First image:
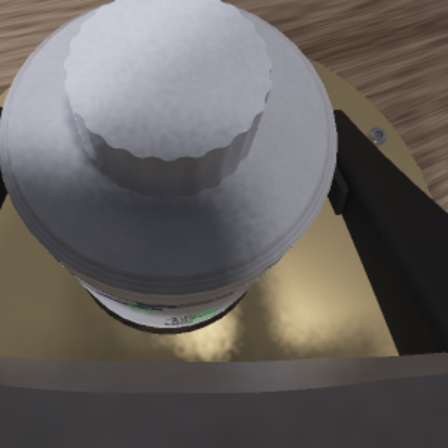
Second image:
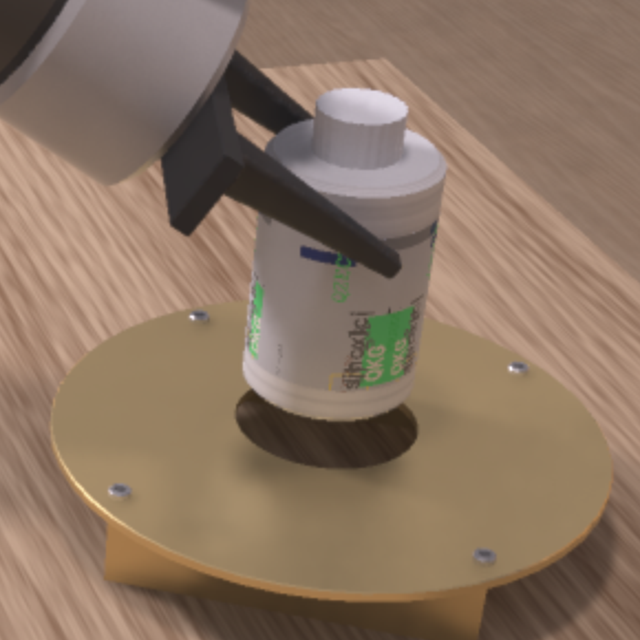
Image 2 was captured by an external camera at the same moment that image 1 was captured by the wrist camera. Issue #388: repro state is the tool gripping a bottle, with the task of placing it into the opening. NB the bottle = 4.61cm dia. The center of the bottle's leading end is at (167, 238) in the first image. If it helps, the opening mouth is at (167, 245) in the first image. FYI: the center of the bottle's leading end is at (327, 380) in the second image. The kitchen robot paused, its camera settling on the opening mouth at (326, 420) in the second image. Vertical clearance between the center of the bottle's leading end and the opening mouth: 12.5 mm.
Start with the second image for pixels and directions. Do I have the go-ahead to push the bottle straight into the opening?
Yes. It's lined up and straight, so guide it straight in.
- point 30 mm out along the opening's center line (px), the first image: (167, 214)
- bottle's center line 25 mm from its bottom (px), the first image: (167, 209)
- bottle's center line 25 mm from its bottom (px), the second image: (337, 298)
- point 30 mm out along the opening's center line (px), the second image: (339, 323)
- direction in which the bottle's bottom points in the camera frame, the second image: [-0.04, 0.82, 0.57]
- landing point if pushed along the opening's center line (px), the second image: (322, 419)
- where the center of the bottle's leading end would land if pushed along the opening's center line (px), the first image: (167, 249)
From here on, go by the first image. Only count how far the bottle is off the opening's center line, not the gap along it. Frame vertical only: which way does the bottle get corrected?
Toward the top
